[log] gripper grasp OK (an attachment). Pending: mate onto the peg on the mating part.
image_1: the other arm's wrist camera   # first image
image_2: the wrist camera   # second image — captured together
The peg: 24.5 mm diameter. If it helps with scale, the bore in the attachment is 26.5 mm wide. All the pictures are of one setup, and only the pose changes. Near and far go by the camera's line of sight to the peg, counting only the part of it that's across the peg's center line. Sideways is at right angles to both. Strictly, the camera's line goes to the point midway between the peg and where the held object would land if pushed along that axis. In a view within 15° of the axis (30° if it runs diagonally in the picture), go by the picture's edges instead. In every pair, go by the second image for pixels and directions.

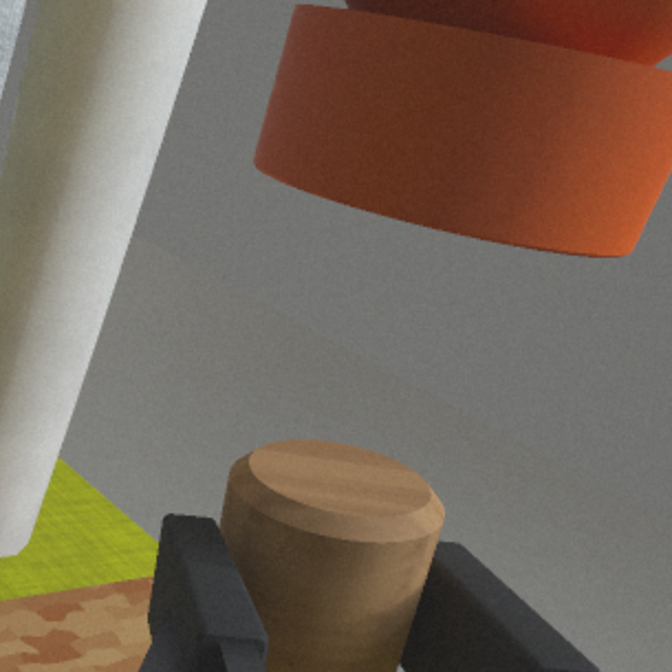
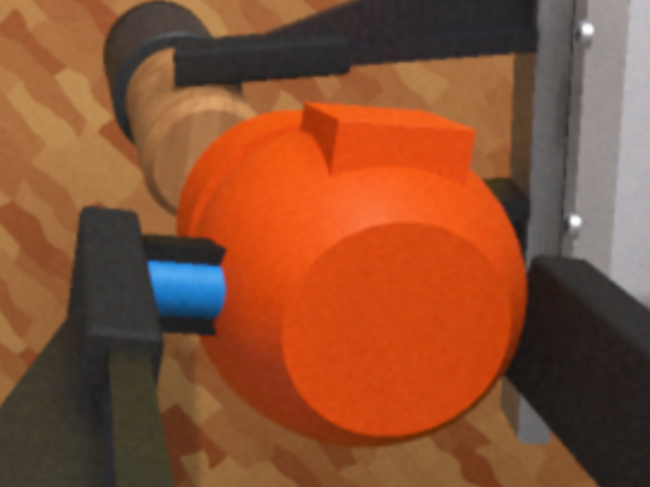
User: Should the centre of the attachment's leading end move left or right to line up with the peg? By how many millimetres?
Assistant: Left, 6.7 mm
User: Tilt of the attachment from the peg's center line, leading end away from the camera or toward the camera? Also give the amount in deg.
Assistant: Away, 4.7°
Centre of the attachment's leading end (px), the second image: (287, 220)
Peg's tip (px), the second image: (209, 164)
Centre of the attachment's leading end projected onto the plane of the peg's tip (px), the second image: (250, 161)

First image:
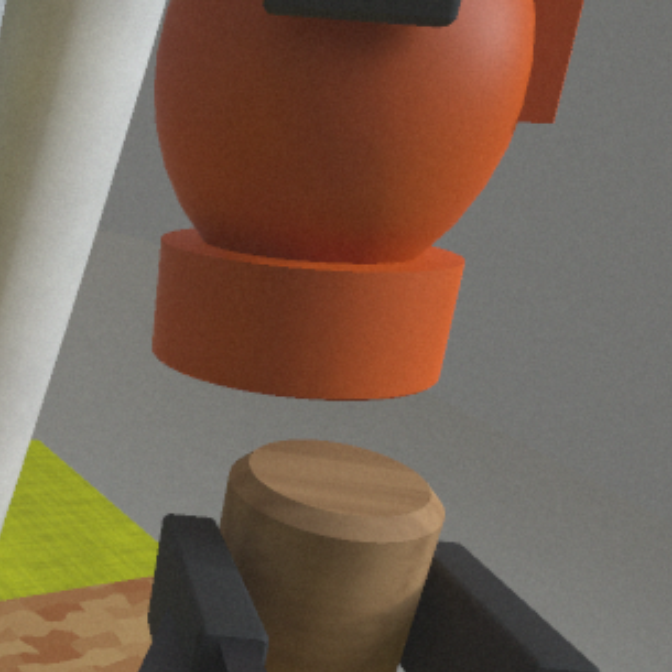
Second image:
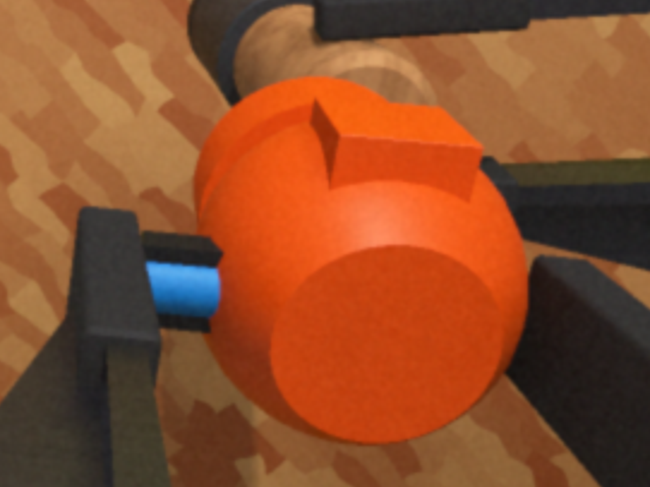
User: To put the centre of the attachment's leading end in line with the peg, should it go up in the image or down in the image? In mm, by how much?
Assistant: Up, 6.1 mm
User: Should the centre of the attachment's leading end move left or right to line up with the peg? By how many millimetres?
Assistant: Right, 10.8 mm
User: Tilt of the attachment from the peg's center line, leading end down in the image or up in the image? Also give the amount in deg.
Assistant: Up, 2.3°
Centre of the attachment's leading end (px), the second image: (306, 186)
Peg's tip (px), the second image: (364, 130)
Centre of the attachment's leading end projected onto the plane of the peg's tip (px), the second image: (291, 167)

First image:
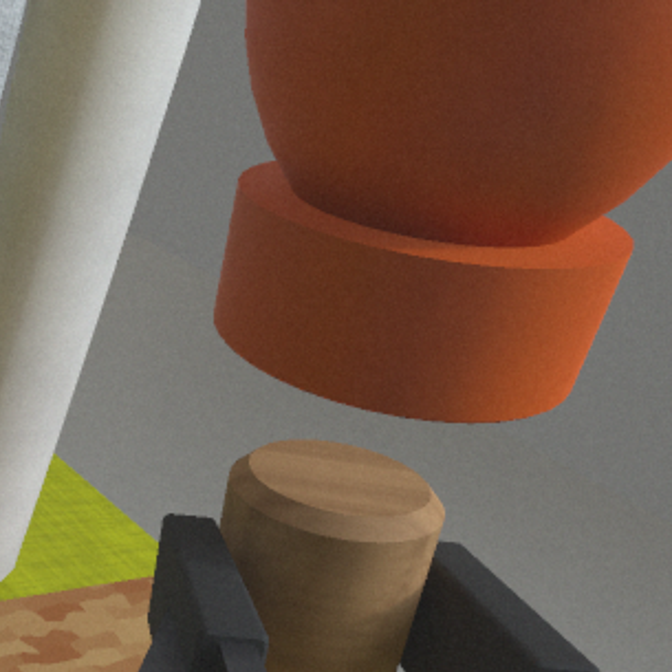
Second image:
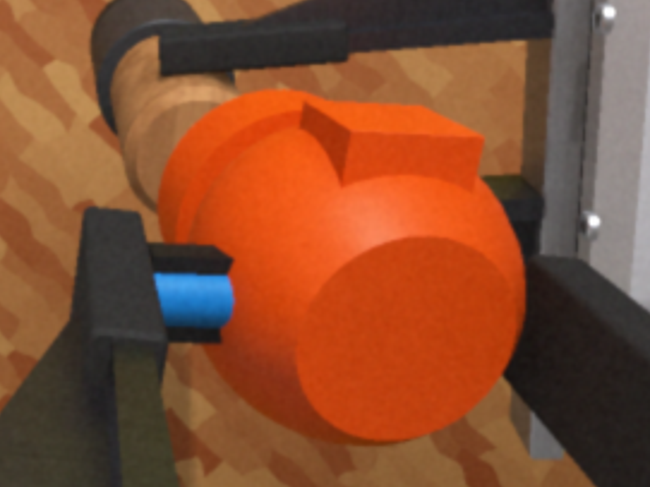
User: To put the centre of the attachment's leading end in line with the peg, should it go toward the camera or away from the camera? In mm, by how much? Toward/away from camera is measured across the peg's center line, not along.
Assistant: Toward, 4.6 mm
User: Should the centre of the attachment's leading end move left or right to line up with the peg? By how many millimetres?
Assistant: Left, 7.0 mm
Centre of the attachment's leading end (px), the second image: (267, 199)
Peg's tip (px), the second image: (196, 159)
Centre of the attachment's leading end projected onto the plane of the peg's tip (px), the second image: (246, 163)

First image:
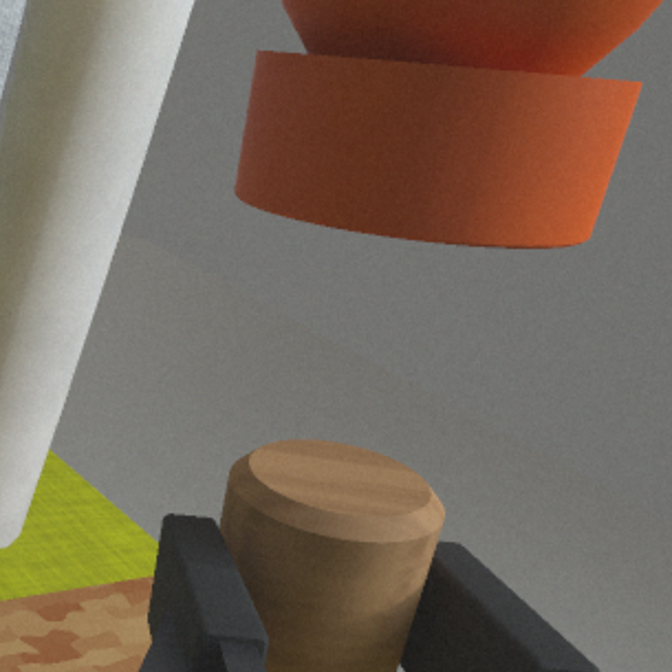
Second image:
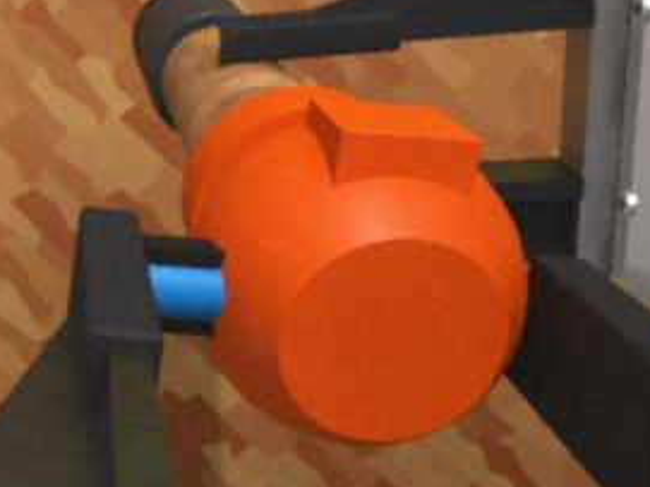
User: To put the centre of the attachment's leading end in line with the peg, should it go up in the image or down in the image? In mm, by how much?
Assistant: 0.0 mm
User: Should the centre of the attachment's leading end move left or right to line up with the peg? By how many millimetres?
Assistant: 0.0 mm
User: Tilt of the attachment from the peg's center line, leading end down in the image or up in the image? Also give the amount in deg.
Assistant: 0.0°
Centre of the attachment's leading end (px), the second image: (292, 195)
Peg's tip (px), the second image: (257, 142)
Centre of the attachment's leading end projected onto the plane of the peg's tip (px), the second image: (257, 142)

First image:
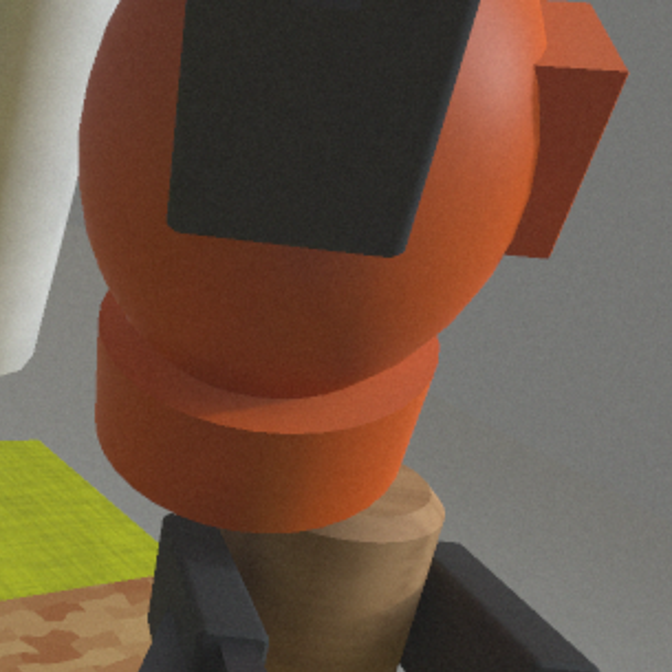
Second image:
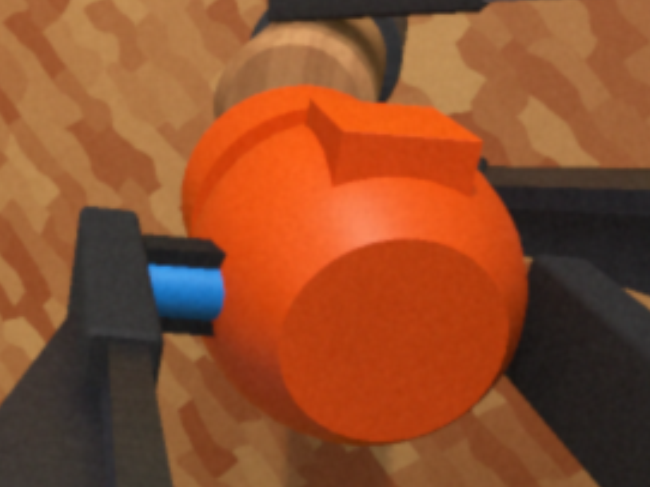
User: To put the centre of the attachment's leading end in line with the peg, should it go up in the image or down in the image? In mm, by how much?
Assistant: Up, 11.7 mm
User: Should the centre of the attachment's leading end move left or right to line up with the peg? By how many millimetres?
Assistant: Left, 1.9 mm
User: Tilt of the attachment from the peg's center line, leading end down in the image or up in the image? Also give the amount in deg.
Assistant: Up, 2.3°
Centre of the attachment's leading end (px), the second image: (292, 195)
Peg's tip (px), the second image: (290, 111)
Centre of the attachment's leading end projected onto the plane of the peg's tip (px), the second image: (297, 185)

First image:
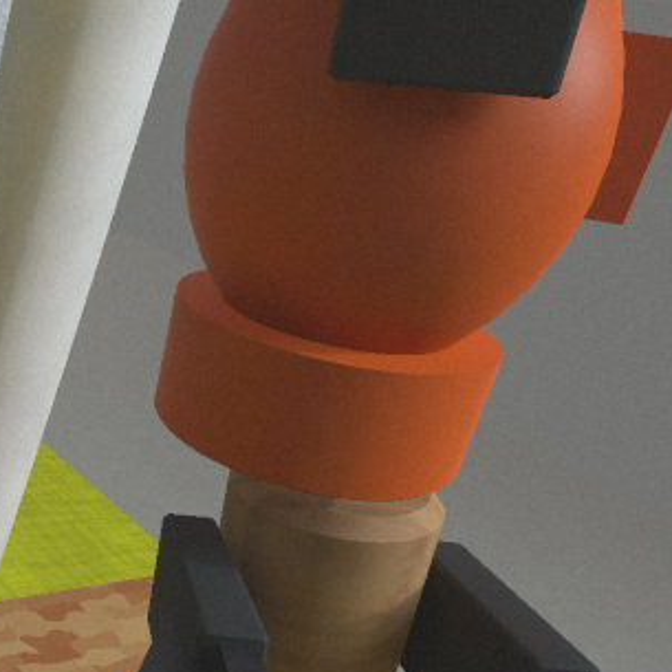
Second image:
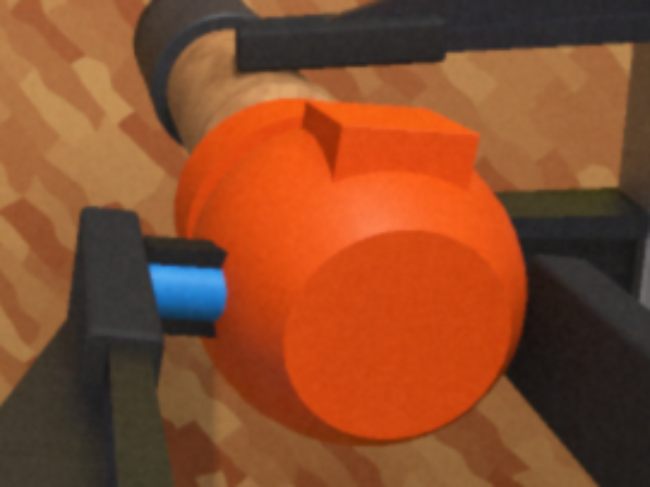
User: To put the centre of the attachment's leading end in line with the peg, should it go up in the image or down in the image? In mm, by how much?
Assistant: Up, 5.3 mm
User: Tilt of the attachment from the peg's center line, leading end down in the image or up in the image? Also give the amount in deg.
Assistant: Down, 3.2°
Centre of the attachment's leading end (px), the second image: (284, 208)
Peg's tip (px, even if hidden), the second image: (278, 164)
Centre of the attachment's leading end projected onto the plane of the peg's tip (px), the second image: (277, 196)
